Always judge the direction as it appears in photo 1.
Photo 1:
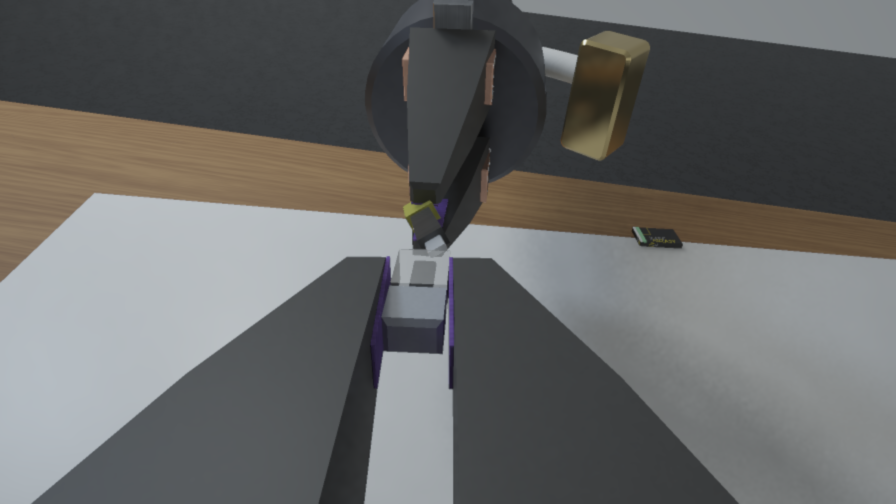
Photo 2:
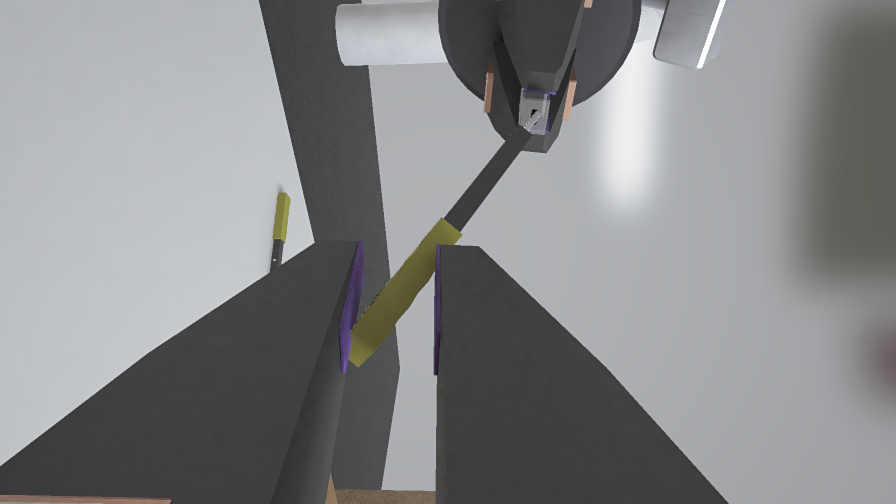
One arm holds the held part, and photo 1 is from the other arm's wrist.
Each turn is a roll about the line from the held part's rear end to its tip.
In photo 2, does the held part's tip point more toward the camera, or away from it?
Away
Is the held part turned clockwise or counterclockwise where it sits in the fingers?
Counterclockwise
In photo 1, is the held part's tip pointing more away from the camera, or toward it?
Toward
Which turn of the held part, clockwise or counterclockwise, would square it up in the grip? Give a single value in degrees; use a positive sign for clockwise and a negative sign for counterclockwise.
26
